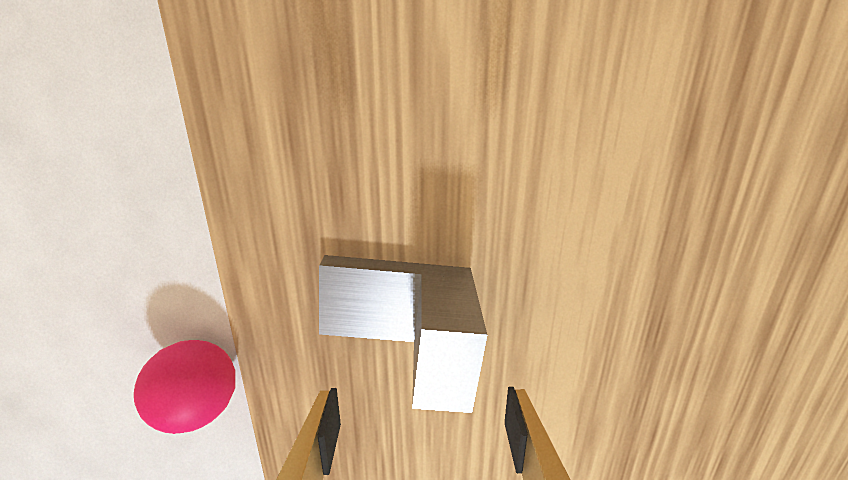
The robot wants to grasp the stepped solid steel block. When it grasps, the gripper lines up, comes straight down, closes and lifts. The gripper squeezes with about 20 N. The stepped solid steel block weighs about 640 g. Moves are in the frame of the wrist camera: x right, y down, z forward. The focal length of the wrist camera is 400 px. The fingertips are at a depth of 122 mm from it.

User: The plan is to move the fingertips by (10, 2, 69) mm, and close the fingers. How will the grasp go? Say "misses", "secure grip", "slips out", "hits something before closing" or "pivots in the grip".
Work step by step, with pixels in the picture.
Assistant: Open fingertips: (390, 350) and (496, 349)
Their height above the table: 29 mm
Way in: clear.
The fingers overlap it by 28 mm from their tips.
Width at the pads: 26 mm
Once gripped, the pads press on it about 5° from head-on.
Weight: about 640 g
Center of mass: (421, 321), 15 mm horizontally from the middle of where it's gripped
The pads can hold that.
Answer: secure grip

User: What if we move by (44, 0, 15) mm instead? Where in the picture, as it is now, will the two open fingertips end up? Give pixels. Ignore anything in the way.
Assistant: (476, 386) and (624, 385)

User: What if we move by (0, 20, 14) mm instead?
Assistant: (347, 448) and (497, 447)

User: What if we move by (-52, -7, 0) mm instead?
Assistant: (168, 382) and (336, 380)

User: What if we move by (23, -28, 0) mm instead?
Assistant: (414, 314) and (580, 313)
